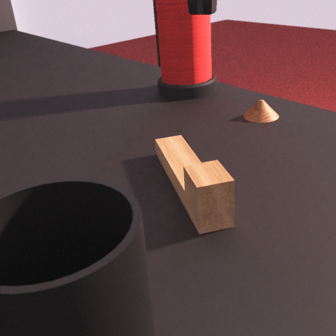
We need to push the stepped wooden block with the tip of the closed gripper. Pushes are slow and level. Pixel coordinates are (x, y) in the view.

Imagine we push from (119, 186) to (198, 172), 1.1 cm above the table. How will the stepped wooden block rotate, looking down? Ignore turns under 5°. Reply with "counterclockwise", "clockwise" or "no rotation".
clockwise
